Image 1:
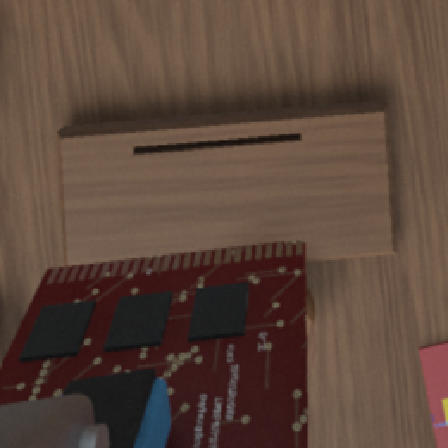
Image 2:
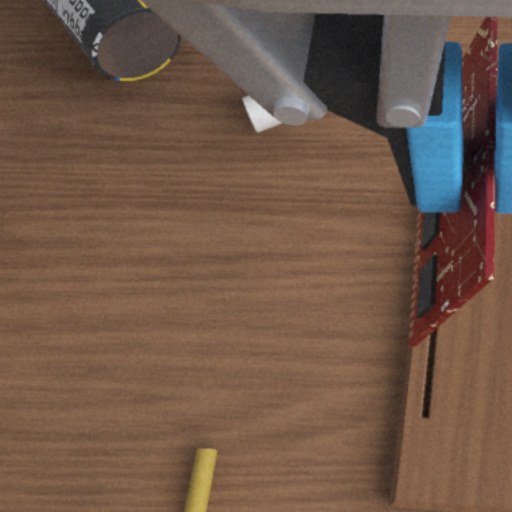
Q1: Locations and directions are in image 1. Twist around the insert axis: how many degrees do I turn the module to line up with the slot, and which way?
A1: 3°, clockwise

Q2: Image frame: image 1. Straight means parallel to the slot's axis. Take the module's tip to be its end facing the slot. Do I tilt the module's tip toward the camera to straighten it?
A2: No.
